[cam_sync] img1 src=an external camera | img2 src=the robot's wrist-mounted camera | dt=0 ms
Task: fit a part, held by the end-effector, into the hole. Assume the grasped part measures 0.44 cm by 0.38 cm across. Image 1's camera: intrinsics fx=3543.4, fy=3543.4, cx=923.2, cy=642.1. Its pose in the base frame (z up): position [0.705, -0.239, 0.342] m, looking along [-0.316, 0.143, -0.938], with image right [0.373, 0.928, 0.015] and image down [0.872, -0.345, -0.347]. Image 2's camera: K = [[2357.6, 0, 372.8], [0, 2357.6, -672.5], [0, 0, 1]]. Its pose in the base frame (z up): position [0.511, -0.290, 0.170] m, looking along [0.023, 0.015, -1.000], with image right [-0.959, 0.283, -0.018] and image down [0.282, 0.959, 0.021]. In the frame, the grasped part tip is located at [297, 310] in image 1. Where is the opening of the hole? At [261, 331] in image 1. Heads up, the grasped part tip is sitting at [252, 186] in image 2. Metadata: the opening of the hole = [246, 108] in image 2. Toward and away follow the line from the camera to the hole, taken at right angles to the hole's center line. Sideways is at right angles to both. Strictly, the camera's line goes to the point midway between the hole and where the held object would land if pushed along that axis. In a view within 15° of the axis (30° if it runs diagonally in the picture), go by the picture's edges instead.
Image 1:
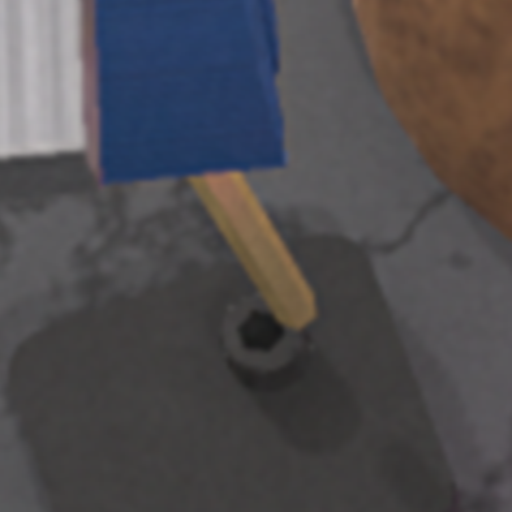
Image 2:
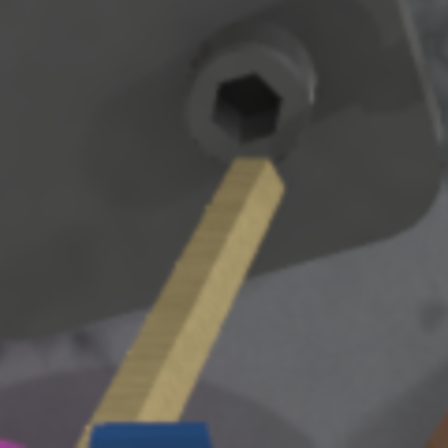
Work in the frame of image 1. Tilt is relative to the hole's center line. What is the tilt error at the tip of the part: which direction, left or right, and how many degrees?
Right, 5.0°
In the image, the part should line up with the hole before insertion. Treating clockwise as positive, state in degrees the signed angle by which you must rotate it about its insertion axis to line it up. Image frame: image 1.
-15.4°
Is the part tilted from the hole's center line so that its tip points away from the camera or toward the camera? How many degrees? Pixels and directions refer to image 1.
Away, 4.2°
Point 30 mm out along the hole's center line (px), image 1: [210, 194]
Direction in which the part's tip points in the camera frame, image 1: [0.04, 0.25, 0.97]
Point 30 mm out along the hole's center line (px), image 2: [207, 302]
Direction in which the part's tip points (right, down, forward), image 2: [0.11, 0.04, 0.99]
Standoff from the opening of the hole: 3 mm
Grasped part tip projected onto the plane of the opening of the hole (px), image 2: [255, 169]
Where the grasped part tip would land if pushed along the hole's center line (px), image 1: [301, 322]
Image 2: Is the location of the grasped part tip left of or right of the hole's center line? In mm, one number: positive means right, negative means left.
1
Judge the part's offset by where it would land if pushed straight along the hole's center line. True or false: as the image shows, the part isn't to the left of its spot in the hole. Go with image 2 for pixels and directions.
True
